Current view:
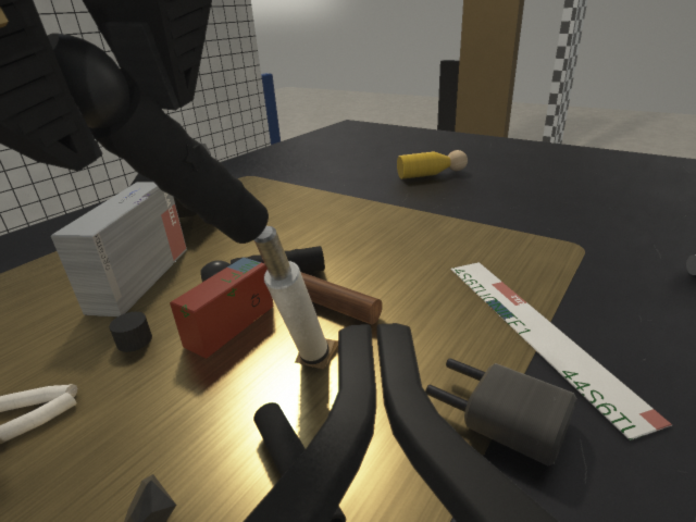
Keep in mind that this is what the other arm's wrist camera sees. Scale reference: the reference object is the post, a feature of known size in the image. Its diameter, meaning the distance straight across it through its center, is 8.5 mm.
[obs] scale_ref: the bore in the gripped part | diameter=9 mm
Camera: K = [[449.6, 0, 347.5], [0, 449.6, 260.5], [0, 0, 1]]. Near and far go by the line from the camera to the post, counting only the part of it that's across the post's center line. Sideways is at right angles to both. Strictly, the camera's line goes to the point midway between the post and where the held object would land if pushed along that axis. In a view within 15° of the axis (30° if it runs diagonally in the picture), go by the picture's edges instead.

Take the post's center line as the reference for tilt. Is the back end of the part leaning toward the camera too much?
Yes
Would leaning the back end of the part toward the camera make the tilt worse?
Yes
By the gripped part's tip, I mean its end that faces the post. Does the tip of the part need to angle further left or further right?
Further left
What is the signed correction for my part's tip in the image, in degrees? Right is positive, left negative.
-19°
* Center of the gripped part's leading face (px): [248, 223]
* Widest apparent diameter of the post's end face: 18 px
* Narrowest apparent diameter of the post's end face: 12 px
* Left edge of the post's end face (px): [255, 235]
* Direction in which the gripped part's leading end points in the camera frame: [0.39, 0.40, 0.83]
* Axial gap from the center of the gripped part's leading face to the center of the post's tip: 5 mm
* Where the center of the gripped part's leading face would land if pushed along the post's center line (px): [253, 234]
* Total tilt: 20 deg
